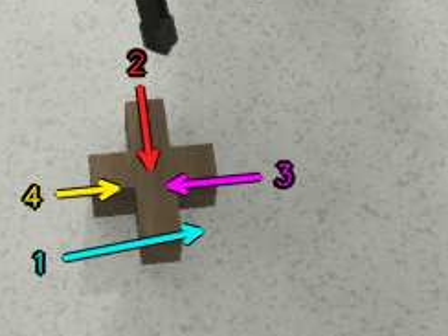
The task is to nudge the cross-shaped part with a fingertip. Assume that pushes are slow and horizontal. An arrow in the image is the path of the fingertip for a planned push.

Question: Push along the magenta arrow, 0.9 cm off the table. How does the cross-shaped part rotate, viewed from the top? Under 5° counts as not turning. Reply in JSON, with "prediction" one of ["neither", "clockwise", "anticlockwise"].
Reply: {"prediction": "neither"}
